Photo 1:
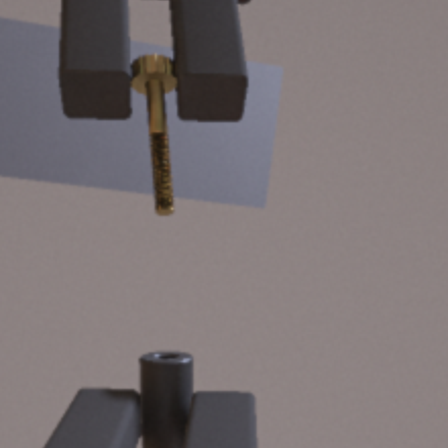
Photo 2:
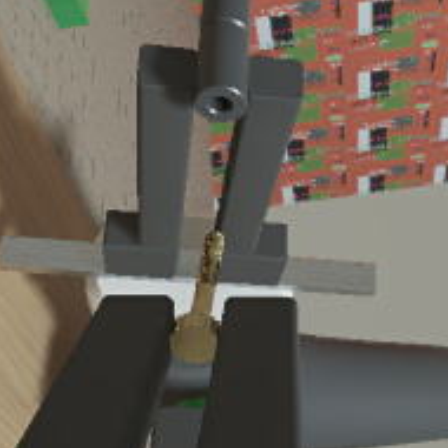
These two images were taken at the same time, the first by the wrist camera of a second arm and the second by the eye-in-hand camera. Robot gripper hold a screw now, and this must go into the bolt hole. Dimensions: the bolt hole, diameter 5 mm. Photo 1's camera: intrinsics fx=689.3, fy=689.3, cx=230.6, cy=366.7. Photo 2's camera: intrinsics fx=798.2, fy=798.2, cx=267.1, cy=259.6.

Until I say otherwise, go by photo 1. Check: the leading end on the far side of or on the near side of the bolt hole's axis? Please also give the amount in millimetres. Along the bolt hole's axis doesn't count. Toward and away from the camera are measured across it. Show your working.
Photo 1: leading end at (165, 212), bolt hole at (166, 356)
Photo 2: leading end at (214, 238), bolt hole at (220, 105)
Let g be the gap along the axis, d the offset away from photo 1's camera, and s the offset to the right in photo 1
s ≈ 0.3 mm
In photo 1 it looks 28.4 mm out along the axis: 0.98 g + 0.2 d = 28.4
In photo 2 it looks 27.0 mm out along the axis: 0.75 g - 0.66 d - 0.04 s = 27.0
Solving: g = 30.3 mm, d = -6.5 mm
Final answer: near side, 6.5 mm
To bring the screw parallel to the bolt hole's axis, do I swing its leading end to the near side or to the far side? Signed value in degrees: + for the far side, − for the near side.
20
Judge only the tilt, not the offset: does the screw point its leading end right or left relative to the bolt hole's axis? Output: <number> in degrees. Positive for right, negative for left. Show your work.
Leading end at (165, 212)
30 mm back along its center line: (153, 70)
If it were straight, that would be at (162, 49)
The difference has a component of 9.4 px left
At about 5.13 px/mm, that's 9.4 / 5.13 = 1.8 mm
Its tail end leans asin(1.8 / 30) = 3° that way, so its leading end points right
Final answer: 3
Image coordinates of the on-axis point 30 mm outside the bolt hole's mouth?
(163, 214)
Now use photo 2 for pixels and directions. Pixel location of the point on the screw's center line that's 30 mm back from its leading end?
(195, 342)
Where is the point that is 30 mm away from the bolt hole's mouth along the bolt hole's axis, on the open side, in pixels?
(212, 219)
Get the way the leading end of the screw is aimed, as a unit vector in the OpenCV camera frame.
[0.07, -0.64, 0.77]
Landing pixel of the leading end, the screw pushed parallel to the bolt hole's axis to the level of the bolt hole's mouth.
(221, 124)
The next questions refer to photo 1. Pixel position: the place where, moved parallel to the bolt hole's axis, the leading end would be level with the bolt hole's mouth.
(167, 362)
